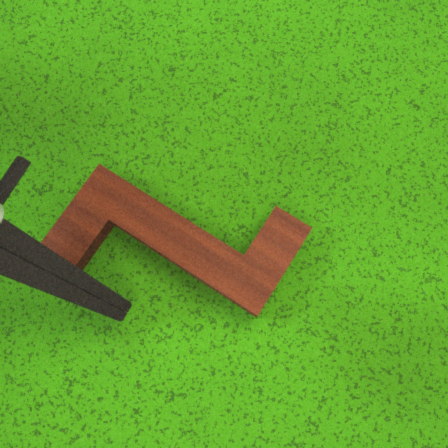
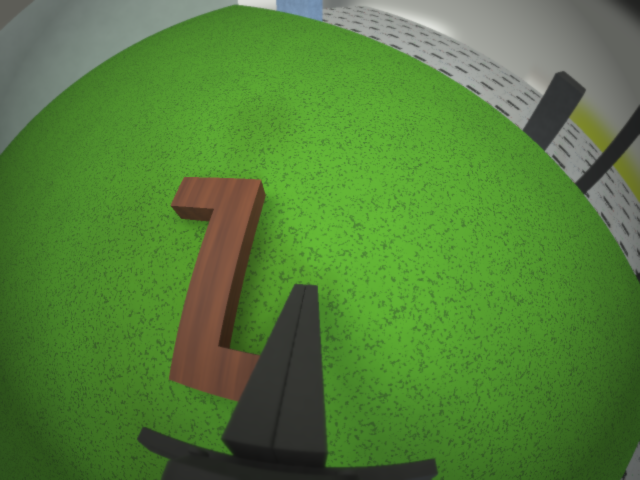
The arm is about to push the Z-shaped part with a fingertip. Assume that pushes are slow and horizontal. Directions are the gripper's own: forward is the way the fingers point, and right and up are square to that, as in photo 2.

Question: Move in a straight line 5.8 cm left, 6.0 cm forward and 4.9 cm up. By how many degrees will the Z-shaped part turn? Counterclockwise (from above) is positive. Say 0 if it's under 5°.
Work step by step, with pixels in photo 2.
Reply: The push goes from (306, 288) to (234, 176).
In photo 2, it goes mostly up.
The center of mass is at (218, 275).
The push's line passes right of the center of mass.
Pushing up, right of the center of mass, turns it counterclockwise.
Answer: 16
